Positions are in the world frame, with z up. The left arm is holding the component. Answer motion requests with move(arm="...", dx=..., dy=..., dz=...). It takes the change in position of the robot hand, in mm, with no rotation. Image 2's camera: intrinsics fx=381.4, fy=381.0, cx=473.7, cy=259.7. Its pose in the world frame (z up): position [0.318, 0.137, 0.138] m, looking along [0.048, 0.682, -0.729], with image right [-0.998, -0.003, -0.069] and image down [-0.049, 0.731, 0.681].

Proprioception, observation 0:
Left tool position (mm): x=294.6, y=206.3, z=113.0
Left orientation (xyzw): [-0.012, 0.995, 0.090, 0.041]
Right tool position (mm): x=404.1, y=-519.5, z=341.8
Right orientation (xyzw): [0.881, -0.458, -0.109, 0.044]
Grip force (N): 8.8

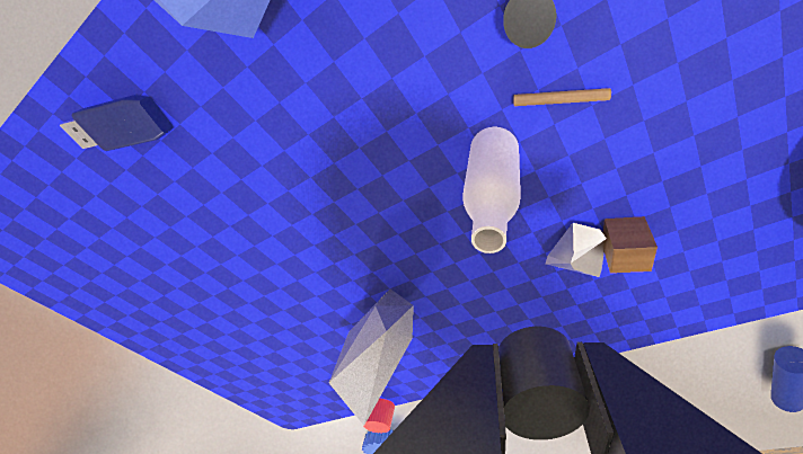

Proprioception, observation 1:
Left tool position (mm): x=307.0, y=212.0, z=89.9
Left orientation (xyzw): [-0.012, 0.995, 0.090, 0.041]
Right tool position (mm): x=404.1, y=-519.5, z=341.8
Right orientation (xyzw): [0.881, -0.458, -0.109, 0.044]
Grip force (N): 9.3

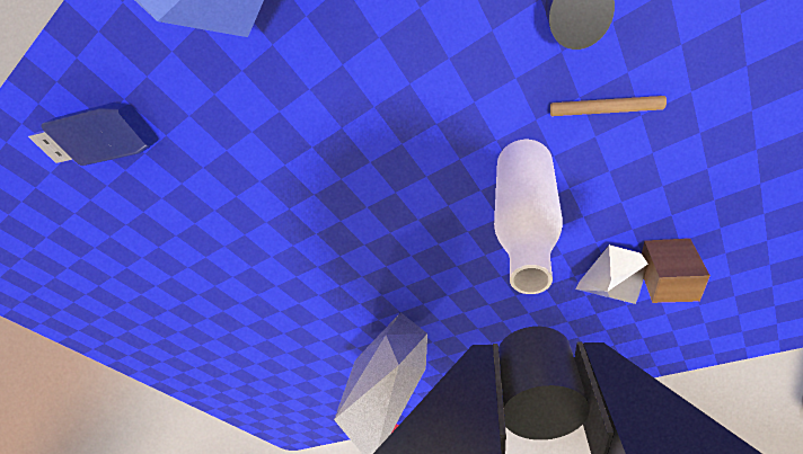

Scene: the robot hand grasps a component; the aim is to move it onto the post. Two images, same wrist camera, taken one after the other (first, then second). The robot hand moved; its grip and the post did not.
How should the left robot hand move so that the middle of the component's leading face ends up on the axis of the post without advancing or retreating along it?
move(arm="left", dx=-0.4, dy=0.0, dz=0.0)
